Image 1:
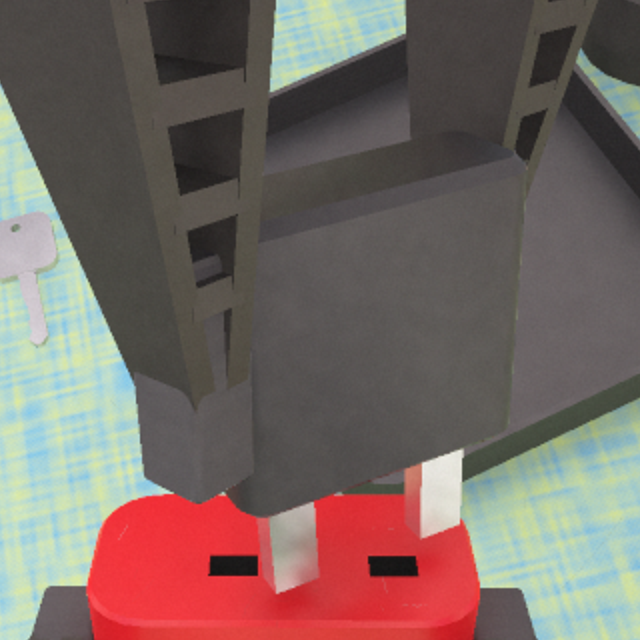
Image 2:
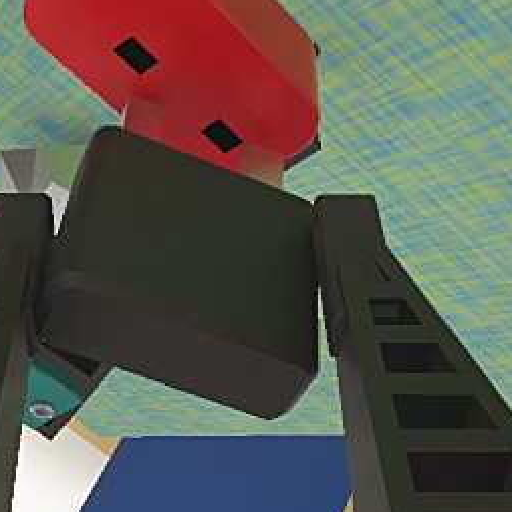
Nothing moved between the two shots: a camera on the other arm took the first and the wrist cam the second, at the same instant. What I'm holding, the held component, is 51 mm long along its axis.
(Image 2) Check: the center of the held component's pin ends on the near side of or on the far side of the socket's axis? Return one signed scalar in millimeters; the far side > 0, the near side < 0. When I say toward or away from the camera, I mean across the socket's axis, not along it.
5.0

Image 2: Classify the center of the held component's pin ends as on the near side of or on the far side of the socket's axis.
Far side

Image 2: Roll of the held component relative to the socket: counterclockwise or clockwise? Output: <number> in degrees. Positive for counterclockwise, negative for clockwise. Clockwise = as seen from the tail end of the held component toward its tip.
26

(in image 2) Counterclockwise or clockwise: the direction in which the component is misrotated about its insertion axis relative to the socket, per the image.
counterclockwise

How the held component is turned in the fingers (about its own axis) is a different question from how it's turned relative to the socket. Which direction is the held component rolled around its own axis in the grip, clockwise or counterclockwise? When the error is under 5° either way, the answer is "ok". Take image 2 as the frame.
Clockwise

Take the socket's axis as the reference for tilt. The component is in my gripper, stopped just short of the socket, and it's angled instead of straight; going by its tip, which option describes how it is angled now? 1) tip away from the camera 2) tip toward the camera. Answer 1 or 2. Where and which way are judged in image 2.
1

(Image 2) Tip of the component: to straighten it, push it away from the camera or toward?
Toward

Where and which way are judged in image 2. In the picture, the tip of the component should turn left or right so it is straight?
left

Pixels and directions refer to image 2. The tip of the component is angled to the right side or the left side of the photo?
It is angled to the right side.
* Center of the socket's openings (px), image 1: [313, 565]
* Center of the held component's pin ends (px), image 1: [363, 552]
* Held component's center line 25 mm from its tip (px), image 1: [358, 392]
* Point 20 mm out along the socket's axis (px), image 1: [316, 445]
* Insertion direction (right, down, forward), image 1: [0.00, 0.77, 0.63]
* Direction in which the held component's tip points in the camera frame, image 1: [0.08, 0.79, 0.61]
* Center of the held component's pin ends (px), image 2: [204, 132]
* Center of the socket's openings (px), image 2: [180, 97]
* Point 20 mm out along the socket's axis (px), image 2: [172, 176]
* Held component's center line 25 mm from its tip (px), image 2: [191, 227]
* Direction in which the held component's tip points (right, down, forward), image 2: [0.10, -0.62, 0.78]
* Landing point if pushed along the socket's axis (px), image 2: [204, 122]
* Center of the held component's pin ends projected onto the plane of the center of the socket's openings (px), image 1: [362, 567]
